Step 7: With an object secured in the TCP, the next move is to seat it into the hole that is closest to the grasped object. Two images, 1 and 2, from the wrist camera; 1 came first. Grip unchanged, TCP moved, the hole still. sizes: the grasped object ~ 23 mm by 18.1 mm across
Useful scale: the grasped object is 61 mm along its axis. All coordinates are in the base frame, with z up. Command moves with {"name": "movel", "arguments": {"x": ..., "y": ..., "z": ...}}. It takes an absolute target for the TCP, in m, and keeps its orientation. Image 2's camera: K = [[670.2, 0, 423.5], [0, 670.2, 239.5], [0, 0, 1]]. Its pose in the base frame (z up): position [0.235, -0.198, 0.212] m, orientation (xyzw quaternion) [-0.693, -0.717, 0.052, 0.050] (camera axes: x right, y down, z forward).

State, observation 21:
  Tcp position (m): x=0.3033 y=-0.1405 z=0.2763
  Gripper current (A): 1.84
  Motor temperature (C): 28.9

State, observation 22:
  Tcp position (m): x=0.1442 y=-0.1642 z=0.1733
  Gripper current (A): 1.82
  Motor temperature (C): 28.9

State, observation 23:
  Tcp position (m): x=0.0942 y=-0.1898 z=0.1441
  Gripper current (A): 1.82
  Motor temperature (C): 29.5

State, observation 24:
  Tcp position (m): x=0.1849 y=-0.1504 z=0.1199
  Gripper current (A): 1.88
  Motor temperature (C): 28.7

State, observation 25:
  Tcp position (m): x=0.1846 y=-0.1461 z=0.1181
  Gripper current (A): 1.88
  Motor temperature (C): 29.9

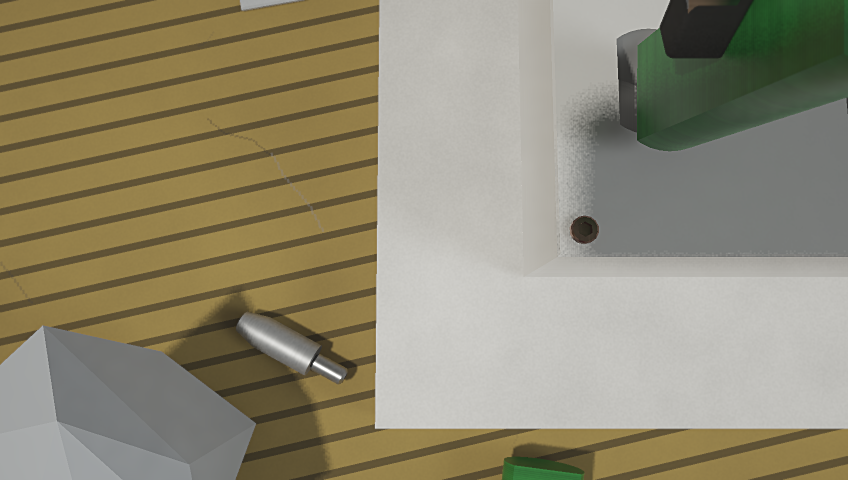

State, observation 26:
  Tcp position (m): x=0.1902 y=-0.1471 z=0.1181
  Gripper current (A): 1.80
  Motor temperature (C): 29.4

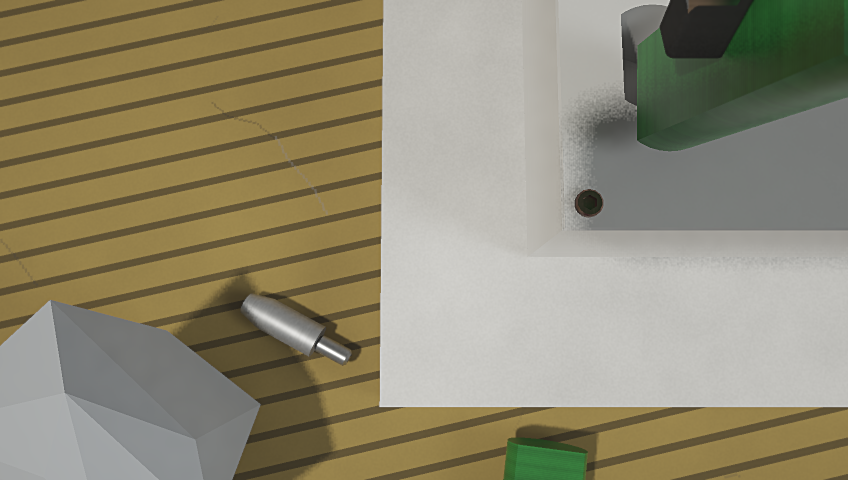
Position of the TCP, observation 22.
x=0.1442 y=-0.1642 z=0.1733
